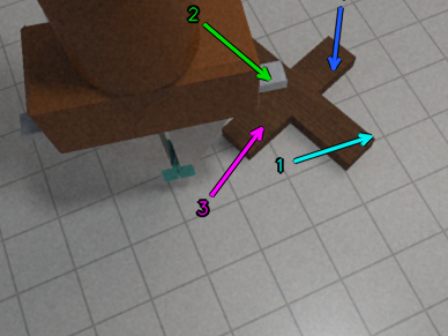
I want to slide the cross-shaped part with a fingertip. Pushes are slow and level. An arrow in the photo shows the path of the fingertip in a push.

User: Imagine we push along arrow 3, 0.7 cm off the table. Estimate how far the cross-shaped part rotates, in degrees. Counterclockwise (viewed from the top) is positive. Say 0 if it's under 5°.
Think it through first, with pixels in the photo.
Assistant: The push goes from (211, 195) to (261, 129).
In the photo, it goes mostly up.
The center of mass is at (290, 95).
The push's line passes through the center of mass.
Pushing up, through the center of mass, slides it with almost no turn.
Answer: 0
